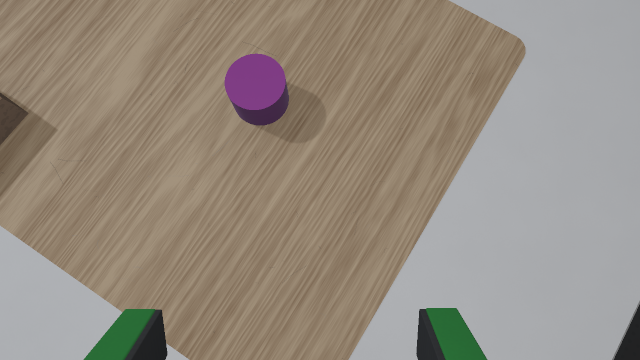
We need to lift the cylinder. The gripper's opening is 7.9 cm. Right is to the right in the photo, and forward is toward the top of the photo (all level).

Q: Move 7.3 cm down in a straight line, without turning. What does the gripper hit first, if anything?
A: Nothing
